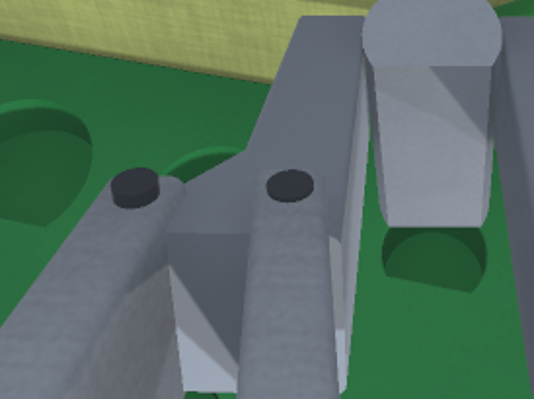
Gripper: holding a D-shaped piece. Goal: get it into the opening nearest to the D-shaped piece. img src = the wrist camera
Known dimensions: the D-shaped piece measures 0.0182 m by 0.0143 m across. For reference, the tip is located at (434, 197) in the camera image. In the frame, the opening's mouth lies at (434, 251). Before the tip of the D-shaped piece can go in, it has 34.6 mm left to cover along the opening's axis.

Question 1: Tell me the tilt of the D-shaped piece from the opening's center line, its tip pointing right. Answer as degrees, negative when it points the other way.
1

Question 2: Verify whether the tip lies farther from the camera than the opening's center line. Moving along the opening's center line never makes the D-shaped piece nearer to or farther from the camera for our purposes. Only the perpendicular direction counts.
No

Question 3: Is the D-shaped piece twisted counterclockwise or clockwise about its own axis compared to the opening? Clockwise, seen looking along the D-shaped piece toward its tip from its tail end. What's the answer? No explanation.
Counterclockwise

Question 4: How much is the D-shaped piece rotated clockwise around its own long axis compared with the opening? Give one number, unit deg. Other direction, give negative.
-10

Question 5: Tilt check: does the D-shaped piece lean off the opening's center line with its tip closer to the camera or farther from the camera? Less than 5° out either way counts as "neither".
neither

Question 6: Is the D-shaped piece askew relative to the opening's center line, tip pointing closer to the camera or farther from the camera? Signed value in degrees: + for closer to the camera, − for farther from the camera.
-1

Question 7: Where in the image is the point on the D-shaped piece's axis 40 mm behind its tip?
(432, 55)

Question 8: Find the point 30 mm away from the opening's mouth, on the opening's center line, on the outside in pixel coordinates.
(436, 175)

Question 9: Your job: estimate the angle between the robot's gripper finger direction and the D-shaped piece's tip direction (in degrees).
64°

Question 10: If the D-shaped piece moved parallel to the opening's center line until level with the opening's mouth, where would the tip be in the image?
(431, 284)

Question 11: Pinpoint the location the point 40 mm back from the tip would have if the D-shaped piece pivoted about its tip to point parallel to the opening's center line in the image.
(438, 52)
